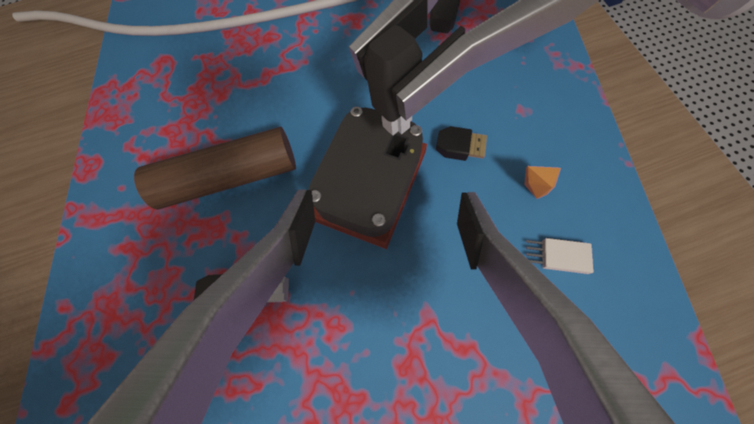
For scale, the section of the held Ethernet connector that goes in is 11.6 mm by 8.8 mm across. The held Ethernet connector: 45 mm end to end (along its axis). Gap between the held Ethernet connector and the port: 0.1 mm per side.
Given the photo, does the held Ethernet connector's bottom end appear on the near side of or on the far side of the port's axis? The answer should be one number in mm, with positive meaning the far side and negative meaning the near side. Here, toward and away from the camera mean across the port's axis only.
-0.7
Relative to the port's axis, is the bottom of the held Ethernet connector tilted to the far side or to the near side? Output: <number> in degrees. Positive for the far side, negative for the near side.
0
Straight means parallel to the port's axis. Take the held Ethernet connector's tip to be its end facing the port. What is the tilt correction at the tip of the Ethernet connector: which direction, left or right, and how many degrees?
Left, 3°
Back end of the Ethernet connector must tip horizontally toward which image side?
Right
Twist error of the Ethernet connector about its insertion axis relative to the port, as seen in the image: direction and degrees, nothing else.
clockwise 28°
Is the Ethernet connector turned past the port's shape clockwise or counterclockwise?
clockwise
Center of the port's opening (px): (396, 146)
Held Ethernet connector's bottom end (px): (397, 123)
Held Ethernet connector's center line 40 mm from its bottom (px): (392, 54)
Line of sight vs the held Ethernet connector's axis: 34 deg
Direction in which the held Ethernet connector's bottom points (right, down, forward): [0.10, 0.33, 0.94]
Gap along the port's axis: 20.6 mm
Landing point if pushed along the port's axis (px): (397, 147)
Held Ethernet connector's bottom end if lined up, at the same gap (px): (396, 122)
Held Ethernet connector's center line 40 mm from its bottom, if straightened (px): (399, 53)
